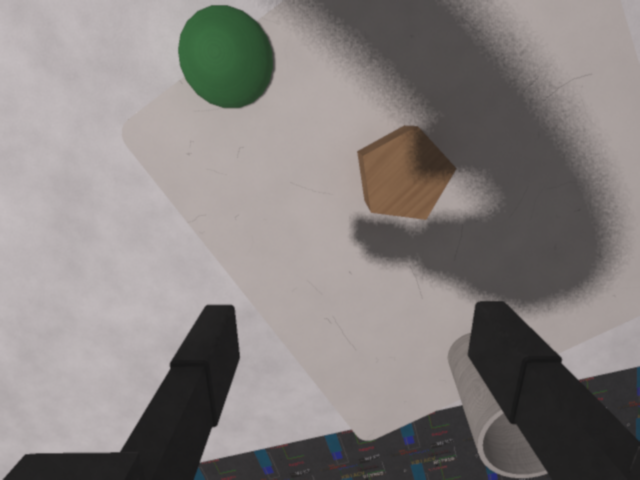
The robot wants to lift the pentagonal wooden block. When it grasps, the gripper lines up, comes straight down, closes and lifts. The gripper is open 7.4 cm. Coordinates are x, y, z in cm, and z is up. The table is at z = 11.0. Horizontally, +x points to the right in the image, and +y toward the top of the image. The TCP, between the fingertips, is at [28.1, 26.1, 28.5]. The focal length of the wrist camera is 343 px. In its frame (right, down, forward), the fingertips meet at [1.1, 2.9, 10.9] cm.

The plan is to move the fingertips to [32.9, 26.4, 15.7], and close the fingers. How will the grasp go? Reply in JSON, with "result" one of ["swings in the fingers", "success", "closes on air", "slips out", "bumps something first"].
{"result": "closes on air"}

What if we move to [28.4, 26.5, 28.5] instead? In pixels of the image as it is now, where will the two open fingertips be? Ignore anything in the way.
[245, 322] and [480, 319]

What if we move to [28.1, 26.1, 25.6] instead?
[254, 289] and [440, 287]

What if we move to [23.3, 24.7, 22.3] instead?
[173, 284] and [319, 282]

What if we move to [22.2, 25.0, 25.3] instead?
[115, 310] and [292, 308]
